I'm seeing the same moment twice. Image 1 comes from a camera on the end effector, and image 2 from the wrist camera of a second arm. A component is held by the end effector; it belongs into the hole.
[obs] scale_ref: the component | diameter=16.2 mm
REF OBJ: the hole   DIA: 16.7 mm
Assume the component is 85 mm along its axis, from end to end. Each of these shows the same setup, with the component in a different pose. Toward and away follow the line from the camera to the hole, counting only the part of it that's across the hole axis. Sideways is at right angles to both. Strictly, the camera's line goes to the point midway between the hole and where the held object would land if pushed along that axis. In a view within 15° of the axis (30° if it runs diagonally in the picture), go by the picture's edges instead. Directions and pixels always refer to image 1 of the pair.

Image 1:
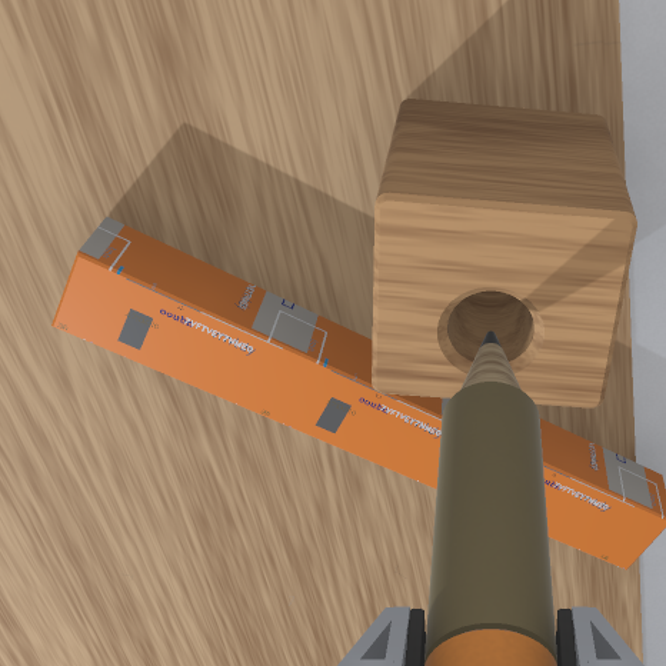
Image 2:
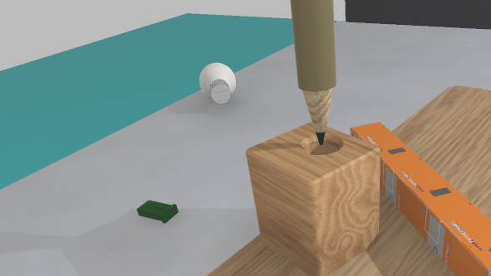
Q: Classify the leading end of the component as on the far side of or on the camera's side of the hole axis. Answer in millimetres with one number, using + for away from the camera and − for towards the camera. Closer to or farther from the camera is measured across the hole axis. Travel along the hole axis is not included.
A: 0
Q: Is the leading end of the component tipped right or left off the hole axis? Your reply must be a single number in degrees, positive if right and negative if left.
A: 0.0
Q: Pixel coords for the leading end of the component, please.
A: (490, 334)
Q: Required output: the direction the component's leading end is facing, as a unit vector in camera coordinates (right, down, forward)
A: [0.00, -0.56, 0.83]
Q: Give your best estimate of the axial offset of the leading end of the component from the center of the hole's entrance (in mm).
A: 0

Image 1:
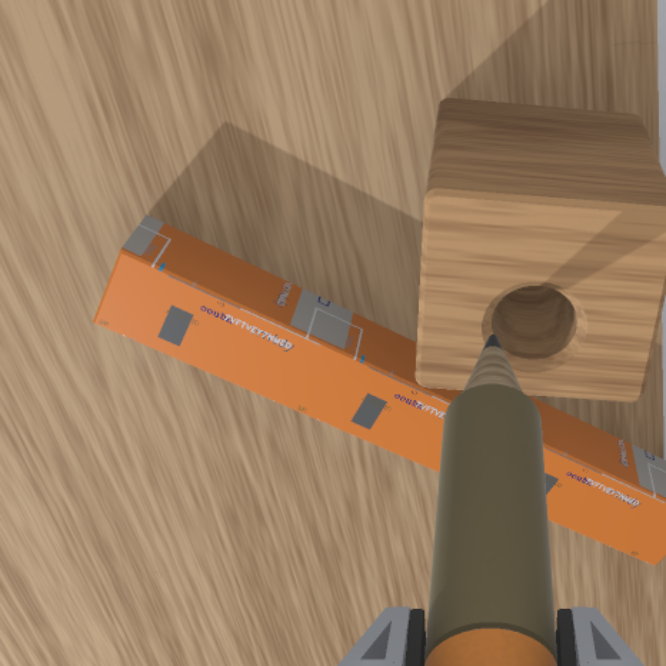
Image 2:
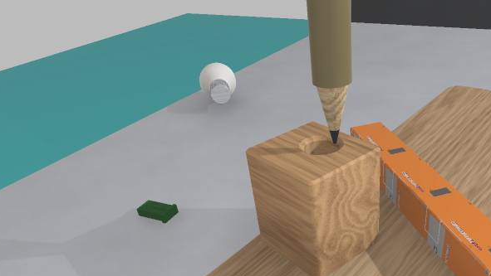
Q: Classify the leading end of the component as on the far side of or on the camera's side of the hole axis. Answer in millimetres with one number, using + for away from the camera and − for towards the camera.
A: 0
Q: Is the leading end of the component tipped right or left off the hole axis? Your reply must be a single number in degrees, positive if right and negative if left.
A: 0.3
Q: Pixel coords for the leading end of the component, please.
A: (493, 338)
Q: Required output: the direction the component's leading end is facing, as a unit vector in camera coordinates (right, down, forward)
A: [0.01, -0.55, 0.83]
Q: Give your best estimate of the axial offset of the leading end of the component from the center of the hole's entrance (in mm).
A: 3

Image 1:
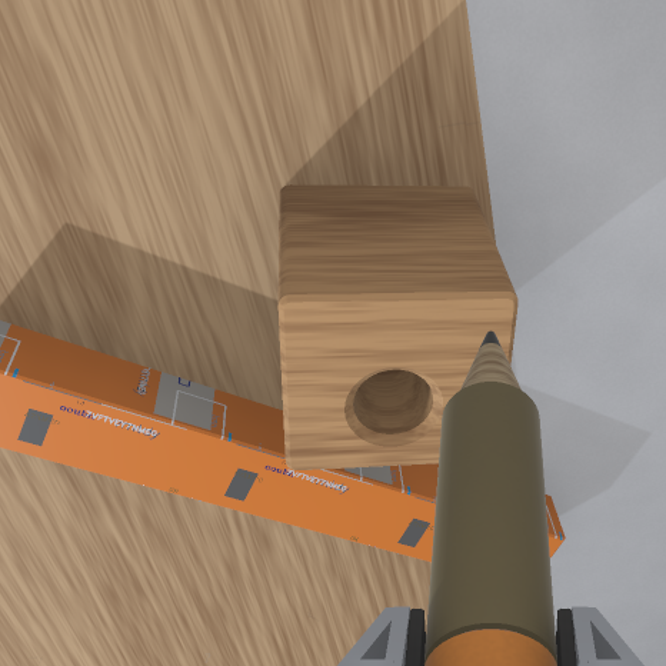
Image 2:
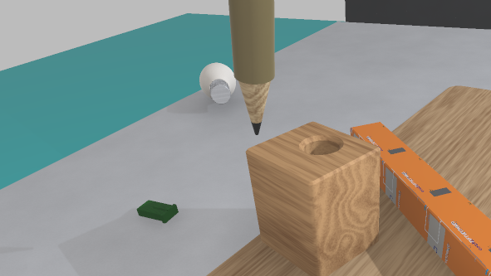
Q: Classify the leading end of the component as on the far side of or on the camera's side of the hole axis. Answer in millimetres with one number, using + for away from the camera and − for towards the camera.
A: -18
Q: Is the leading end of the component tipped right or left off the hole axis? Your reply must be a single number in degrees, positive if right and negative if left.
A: 10.1
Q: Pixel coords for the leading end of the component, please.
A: (490, 334)
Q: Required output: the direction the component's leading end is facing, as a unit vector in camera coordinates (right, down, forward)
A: [0.00, -0.56, 0.83]
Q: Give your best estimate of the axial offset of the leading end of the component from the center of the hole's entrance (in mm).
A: 8

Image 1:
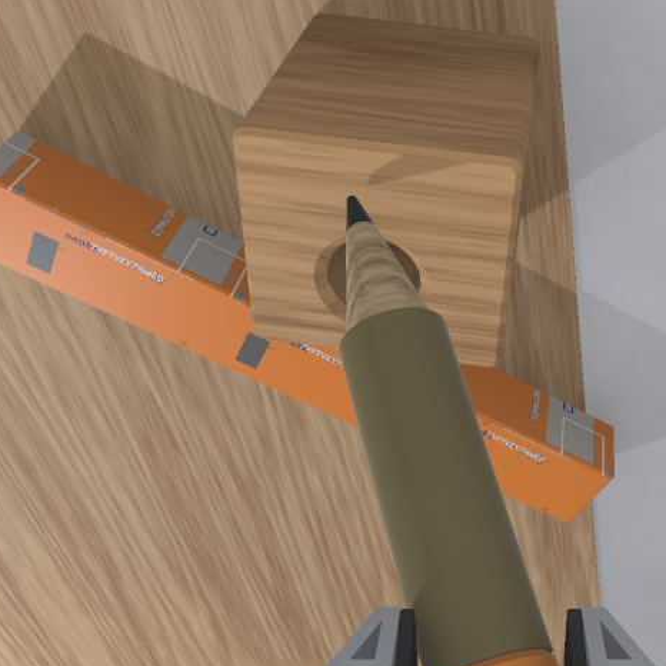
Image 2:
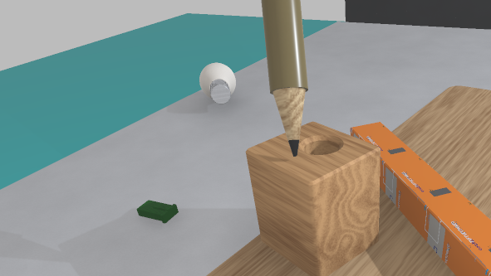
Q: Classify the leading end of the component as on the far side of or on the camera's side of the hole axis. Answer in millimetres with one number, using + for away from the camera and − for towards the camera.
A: -16
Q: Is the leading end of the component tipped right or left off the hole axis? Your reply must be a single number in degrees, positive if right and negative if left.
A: -28.6
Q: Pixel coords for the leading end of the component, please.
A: (351, 198)
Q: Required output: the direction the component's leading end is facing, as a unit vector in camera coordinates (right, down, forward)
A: [-0.29, -0.84, 0.45]
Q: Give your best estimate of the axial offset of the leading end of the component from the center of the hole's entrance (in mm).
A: 2
